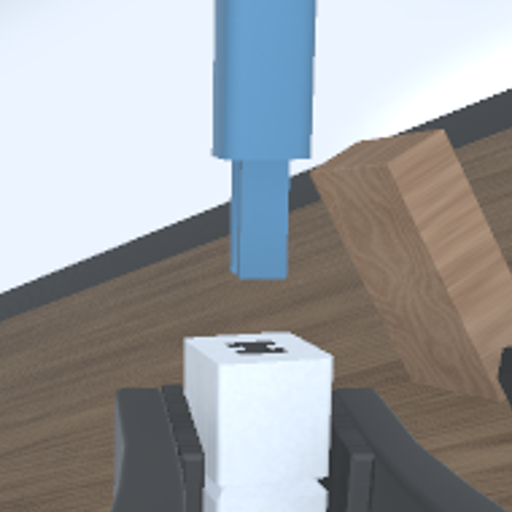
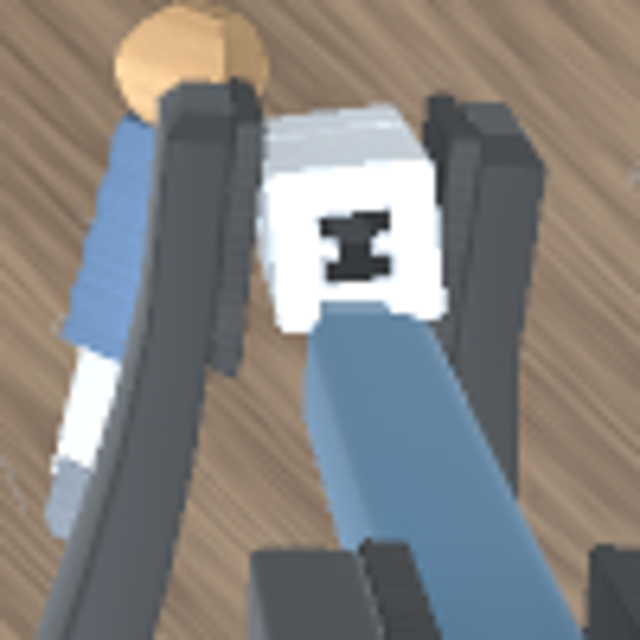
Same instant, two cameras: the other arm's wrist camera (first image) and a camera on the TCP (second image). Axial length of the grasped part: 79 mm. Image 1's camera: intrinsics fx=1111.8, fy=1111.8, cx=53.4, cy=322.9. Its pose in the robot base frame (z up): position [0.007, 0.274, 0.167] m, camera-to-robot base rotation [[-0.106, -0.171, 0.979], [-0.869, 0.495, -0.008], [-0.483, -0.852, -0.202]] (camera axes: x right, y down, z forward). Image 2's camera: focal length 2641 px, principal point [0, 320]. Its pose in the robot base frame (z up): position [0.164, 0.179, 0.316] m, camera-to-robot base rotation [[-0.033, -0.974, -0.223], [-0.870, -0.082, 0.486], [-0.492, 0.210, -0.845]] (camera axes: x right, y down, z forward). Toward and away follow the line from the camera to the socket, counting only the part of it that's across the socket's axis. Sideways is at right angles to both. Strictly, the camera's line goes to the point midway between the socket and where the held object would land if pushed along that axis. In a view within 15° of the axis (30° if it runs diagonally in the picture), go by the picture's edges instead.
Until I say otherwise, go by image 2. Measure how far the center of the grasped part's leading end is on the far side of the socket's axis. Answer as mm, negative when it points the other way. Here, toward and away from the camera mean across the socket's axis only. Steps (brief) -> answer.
Image 2: leading end at [350, 330], socket at [356, 247]
Image 1: leading end at [257, 275], socket at [256, 347]
Let g be the gap along the axis, d the offset away from image 2's camera, and s the offset to the right in image 2
s ≈ -2.8 mm
In image 2 it looks 5.5 mm out along the axis: 0.26 g + 0.97 d + 0.03 s = 5.5
In image 1 it looks 7.5 mm out along the axis: 0.97 g - 0.18 d + 0.14 s = 7.5
Solving: g = 8.8 mm, d = 3.4 mm
Final answer: 3.4
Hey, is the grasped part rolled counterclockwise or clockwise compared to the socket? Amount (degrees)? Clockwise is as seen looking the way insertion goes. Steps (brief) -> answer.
Across its leading end, its midline runs from [318, 329] to [383, 331]
Matched to the socket, that would run from [318, 333] to [383, 327]
So it's rolled about 8° clockwise
Final answer: Clockwise, 8°
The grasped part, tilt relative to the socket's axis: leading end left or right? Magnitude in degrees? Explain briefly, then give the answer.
Leading end at [350, 330]
50 mm back along its center line: [442, 568]
If it were straight, that would be at [442, 568]
The difference has a component of 0.0 px left
At about 17.97 px/mm, that's 0.0 / 17.97 = 0.0 mm
Its rear end leans asin(0.0 / 50) = 0° that way
Final answer: 0°
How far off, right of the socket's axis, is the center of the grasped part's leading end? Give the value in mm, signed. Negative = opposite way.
-2.8
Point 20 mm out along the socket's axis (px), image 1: [260, 163]
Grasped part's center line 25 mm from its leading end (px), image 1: [263, 26]
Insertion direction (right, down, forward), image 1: [0.01, 0.98, 0.21]
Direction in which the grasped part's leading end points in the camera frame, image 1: [0.01, 0.98, 0.21]
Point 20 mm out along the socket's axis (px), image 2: [386, 314]
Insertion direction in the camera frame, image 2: [0.03, -0.26, 0.96]
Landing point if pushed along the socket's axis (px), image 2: [339, 300]
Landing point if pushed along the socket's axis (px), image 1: [255, 357]
